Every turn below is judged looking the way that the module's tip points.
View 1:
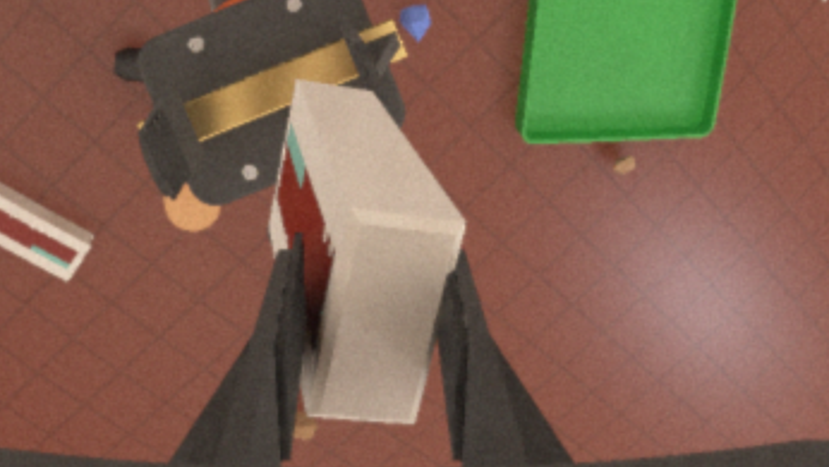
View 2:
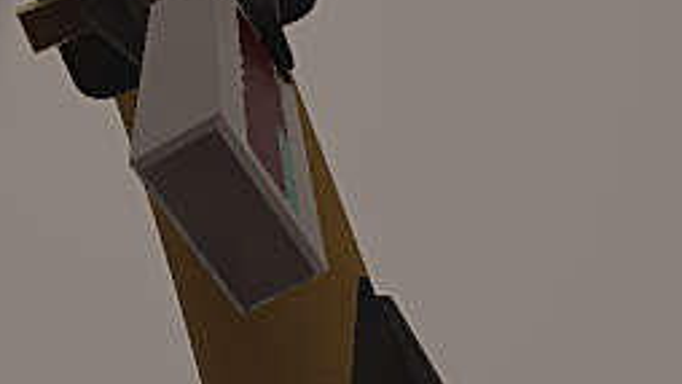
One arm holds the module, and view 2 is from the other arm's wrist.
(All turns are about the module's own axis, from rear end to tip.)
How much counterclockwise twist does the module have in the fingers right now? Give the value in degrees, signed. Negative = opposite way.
-11.6
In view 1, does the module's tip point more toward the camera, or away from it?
away
